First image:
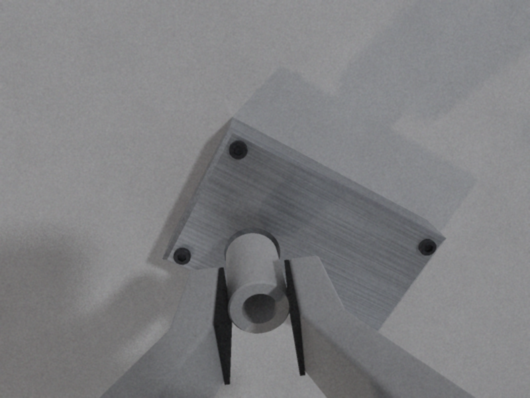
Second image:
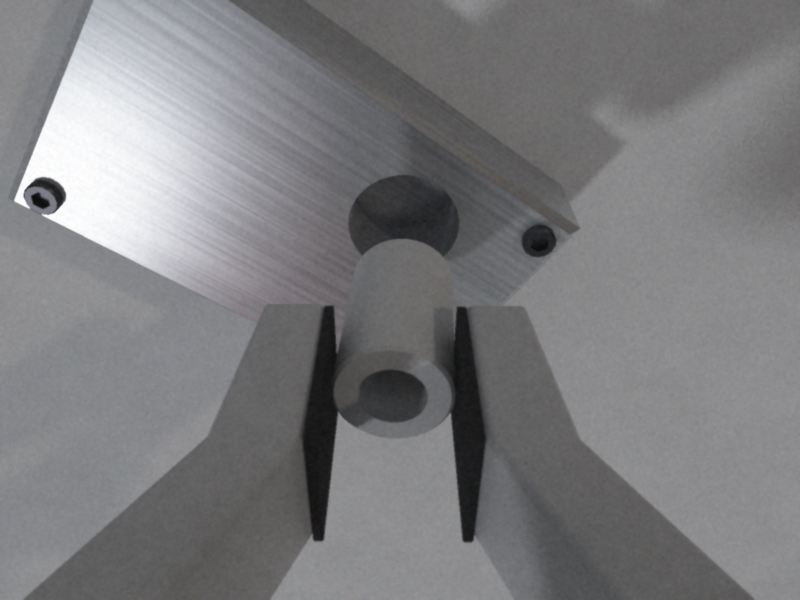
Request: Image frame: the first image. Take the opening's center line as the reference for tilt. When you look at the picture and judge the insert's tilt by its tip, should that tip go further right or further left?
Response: The tip should go further right.
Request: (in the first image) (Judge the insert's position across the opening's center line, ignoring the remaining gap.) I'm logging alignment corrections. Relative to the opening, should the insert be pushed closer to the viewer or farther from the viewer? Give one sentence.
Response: It should be pushed farther from the viewer.
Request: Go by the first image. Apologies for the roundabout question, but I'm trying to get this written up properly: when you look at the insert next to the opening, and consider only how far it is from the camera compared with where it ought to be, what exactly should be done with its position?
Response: Move it farther from the camera
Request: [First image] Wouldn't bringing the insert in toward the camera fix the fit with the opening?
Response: No
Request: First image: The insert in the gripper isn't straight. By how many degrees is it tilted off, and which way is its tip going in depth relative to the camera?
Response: 2°, tip toward the camera
